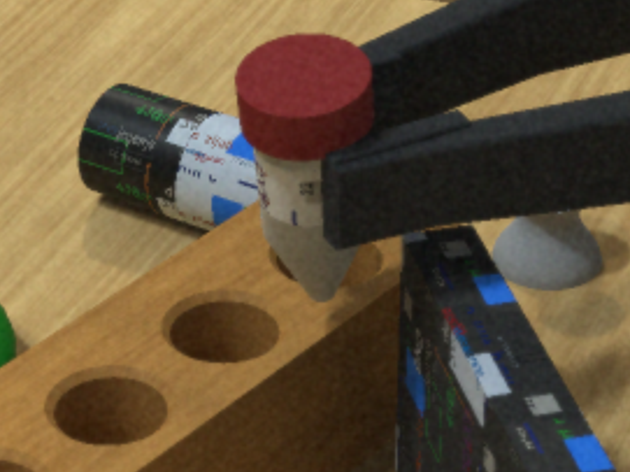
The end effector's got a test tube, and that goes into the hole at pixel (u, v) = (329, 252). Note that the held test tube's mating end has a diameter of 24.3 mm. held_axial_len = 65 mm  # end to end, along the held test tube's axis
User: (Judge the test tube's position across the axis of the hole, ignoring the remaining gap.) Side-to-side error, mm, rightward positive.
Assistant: -2 mm

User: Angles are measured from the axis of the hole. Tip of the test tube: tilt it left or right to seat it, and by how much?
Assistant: Left by 4°

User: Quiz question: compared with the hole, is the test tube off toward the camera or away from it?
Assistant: Toward it

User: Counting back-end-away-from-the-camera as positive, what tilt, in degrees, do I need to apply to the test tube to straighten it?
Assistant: 9 degrees

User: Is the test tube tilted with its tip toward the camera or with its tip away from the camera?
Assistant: It's tilted 9° with its tip away from the camera.
